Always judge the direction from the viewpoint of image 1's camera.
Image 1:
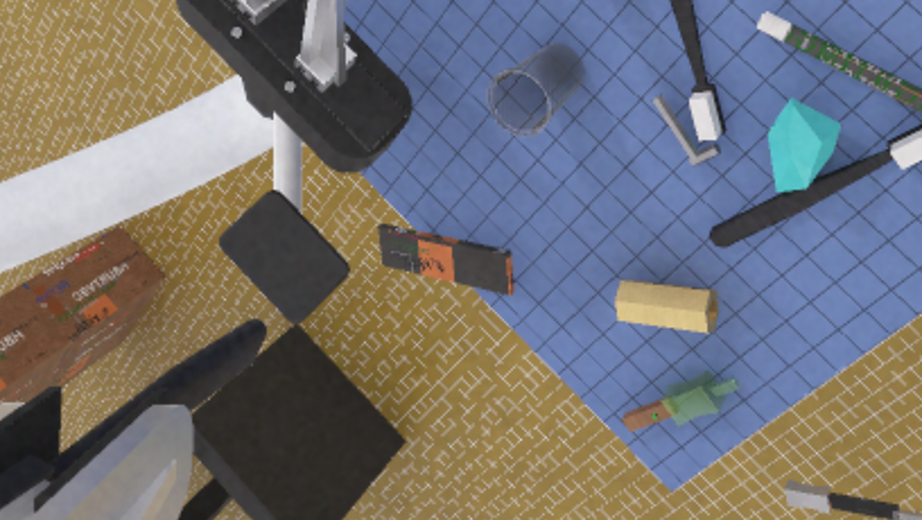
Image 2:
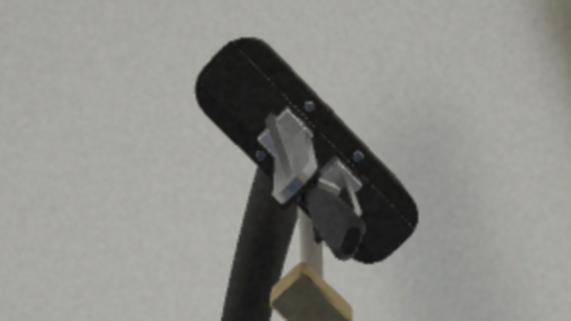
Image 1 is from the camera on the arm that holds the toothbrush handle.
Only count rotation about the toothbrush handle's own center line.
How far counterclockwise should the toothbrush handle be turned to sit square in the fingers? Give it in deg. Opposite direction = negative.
24
